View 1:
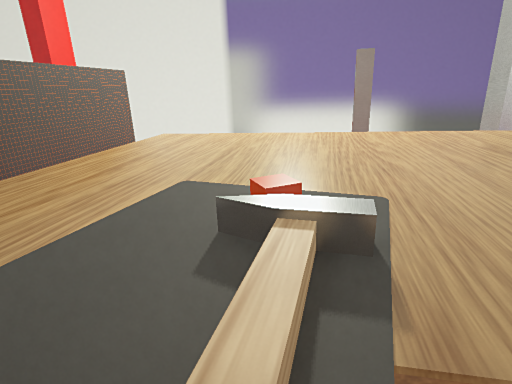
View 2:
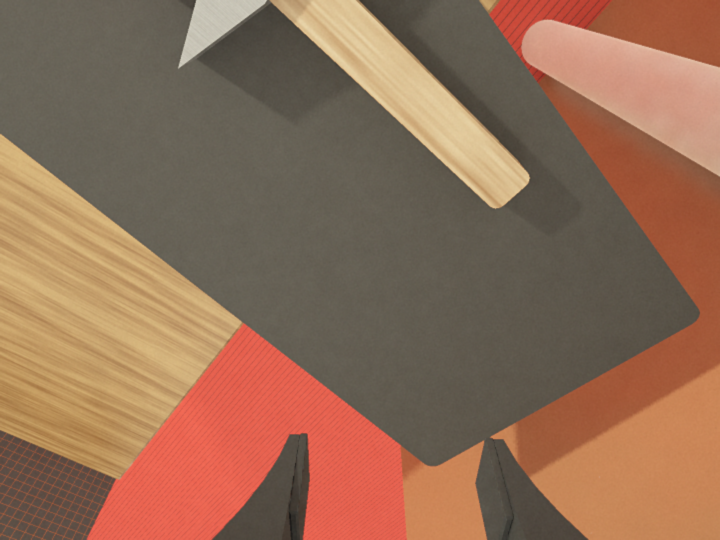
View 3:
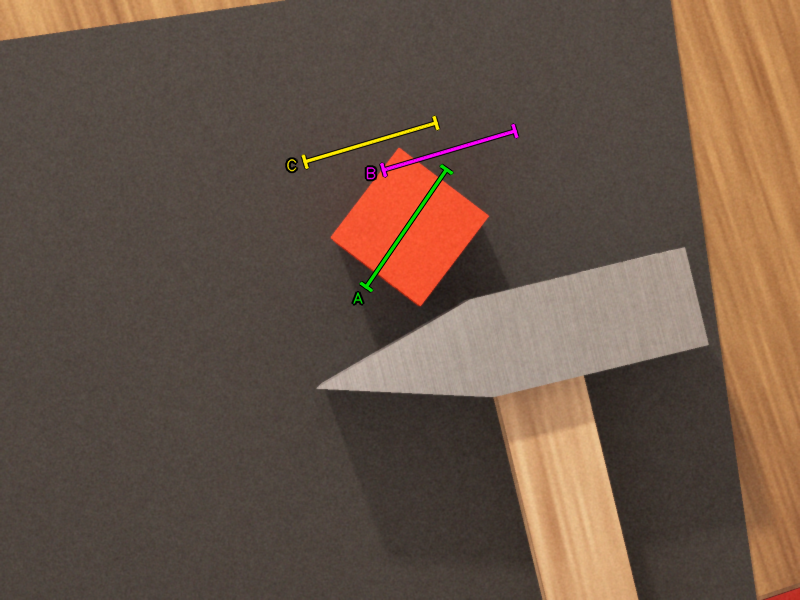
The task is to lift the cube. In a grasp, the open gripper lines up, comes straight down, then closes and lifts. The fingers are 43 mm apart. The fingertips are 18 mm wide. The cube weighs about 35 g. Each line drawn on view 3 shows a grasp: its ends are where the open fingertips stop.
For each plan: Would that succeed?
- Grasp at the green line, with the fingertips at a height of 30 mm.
Yes
